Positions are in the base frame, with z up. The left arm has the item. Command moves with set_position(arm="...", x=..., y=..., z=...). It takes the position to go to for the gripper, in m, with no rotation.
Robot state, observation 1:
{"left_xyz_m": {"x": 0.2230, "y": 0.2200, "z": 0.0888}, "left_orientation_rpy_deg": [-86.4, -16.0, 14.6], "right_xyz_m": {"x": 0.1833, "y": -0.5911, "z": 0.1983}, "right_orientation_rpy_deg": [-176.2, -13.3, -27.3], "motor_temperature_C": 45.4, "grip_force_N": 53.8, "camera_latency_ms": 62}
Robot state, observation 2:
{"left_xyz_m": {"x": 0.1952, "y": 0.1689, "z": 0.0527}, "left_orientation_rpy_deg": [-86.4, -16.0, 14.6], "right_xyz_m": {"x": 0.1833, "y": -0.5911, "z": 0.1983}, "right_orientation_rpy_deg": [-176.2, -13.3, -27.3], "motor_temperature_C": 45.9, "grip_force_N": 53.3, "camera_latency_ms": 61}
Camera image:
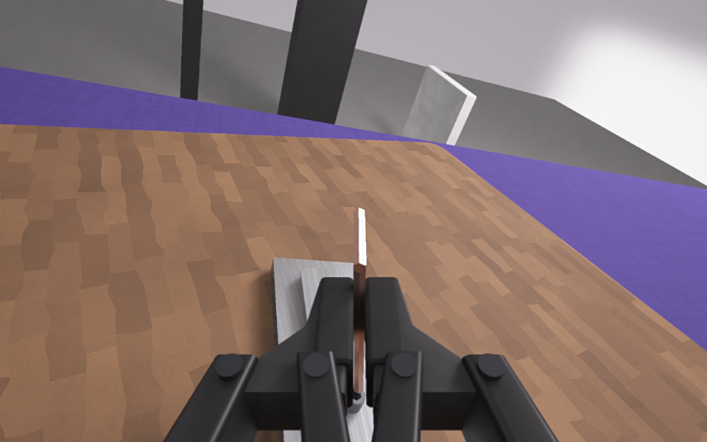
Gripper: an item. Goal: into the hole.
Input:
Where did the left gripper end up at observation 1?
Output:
{"x": 0.2230, "y": 0.2200, "z": 0.0888}
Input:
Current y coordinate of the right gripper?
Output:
-0.5911 m
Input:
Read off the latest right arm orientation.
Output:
[-176.2, -13.3, -27.3]
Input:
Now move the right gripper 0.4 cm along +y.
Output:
set_position(arm="right", x=0.1833, y=-0.5871, z=0.1983)
